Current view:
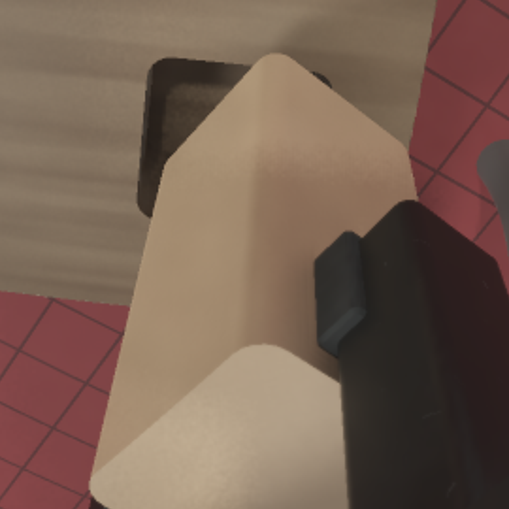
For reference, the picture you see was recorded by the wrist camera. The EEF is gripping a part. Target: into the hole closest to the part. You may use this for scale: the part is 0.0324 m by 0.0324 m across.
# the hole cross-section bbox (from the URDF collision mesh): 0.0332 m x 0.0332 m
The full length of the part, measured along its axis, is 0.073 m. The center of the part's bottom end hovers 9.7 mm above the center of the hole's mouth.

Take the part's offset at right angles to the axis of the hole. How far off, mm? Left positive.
-9.1 mm

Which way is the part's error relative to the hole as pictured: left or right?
Right

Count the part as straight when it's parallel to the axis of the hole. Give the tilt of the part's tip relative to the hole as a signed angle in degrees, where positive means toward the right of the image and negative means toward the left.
+4°

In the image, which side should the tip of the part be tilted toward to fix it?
Left

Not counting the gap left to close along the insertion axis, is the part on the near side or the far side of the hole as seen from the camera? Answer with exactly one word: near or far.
near

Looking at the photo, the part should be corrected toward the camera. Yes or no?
No

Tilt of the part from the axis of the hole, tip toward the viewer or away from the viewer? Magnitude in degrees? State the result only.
toward, 2°

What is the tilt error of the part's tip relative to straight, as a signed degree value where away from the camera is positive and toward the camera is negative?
-2°

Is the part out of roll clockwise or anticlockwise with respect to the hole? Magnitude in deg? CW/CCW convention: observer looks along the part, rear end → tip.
clockwise, 32°

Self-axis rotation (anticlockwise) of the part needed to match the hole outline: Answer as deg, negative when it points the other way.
32

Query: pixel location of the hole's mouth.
(232, 148)

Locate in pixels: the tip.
(285, 166)

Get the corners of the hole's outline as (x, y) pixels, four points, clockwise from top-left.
(148, 54), (336, 73), (309, 233), (135, 217)

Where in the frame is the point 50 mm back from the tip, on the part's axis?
(281, 354)

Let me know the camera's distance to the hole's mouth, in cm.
18.1 cm

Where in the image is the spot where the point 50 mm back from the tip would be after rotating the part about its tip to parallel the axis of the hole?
(307, 344)

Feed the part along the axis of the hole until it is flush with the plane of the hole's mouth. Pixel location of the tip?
(282, 141)
